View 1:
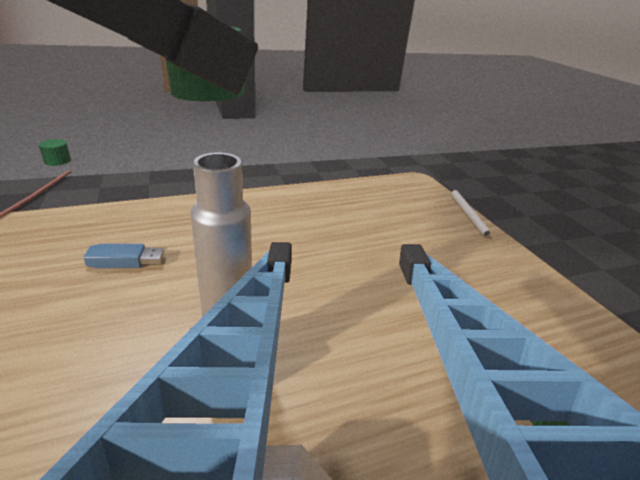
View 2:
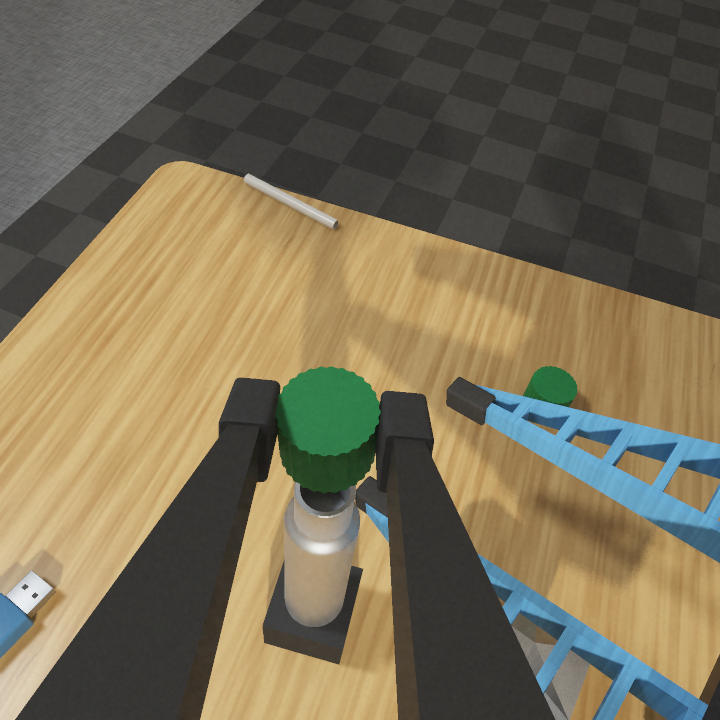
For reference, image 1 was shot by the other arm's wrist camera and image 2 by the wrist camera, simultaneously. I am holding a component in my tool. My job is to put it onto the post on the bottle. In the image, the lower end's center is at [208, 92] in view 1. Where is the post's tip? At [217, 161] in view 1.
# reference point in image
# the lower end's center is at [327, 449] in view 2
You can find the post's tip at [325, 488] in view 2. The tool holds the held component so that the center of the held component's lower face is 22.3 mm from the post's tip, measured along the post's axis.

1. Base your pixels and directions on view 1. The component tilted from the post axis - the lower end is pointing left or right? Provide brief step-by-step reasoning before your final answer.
Lower end at [208, 92]
10 mm back along its center line: [204, 56]
If it were straight, that would be at [206, 56]
The difference has a component of 1.4 px left
At about 3.59 px/mm, that's 1.4 / 3.59 = 0.4 mm
Its top leans asin(0.4 / 10) = 2° that way, so its lower end points right
So: right
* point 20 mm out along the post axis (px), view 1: [213, 100]
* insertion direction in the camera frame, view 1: [-0.07, 0.83, 0.55]
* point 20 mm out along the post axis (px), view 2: [329, 449]
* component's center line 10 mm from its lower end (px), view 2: [327, 426]
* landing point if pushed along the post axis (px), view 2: [323, 492]
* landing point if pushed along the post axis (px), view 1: [213, 161]
